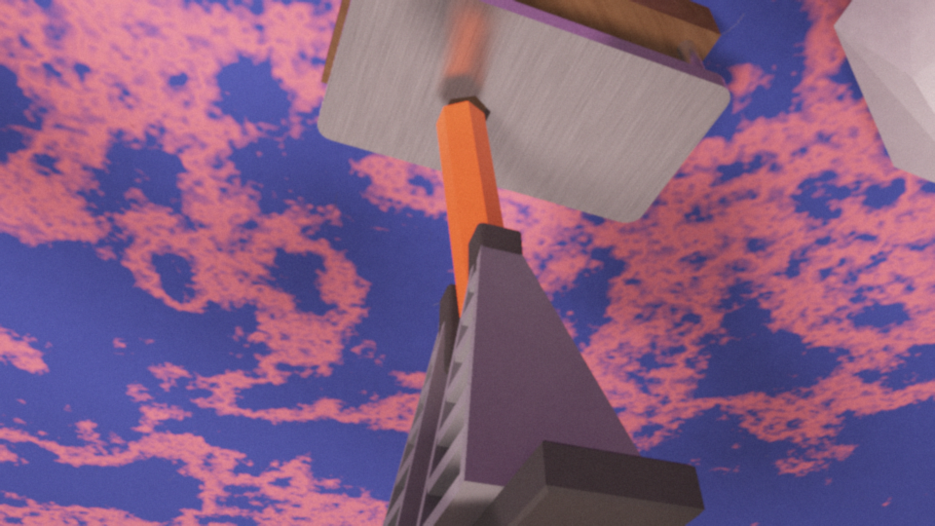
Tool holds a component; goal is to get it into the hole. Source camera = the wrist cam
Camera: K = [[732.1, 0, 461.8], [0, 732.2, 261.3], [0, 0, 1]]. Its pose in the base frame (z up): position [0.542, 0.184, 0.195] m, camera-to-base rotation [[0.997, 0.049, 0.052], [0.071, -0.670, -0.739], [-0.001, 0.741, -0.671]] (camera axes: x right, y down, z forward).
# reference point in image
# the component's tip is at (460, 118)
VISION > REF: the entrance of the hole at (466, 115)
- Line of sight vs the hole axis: 37°
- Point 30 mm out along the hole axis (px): (466, 194)
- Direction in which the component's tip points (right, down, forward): [-0.11, -0.82, 0.56]
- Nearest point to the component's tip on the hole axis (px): (466, 128)
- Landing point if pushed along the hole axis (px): (460, 105)

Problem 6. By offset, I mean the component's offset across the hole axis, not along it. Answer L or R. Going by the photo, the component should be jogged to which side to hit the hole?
R

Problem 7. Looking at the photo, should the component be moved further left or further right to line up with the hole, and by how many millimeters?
Further right, 2 mm

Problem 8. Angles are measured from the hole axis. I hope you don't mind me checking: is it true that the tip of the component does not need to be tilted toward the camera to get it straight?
Yes

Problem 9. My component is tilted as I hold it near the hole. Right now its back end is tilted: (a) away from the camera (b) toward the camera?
a

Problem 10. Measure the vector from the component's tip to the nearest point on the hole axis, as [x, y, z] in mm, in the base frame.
[1.8, -2.8, 0.0]

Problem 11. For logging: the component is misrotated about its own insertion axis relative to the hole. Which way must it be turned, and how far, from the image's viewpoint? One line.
clockwise 2 degrees

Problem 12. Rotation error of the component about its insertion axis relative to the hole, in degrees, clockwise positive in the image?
-2

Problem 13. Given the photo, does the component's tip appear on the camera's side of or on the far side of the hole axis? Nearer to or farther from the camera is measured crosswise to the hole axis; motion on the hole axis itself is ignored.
Camera's side

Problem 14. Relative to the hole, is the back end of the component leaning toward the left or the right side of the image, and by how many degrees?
Toward the right side, 6 degrees

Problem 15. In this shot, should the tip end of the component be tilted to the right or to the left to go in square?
It should be tilted to the right.

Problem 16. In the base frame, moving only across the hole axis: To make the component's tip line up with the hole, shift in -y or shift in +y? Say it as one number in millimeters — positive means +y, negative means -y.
-3

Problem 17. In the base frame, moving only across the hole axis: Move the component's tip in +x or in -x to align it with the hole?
+x
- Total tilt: 10°
